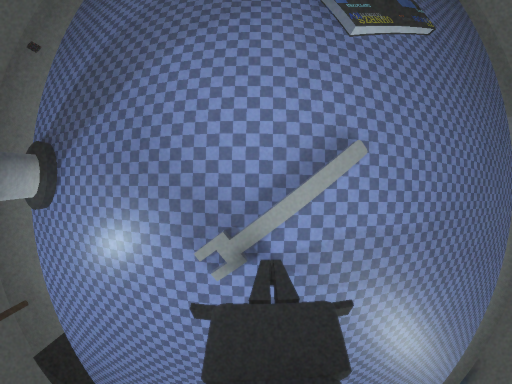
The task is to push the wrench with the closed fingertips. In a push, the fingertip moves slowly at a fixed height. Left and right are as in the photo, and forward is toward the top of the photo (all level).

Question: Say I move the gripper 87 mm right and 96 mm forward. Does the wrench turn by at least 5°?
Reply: No
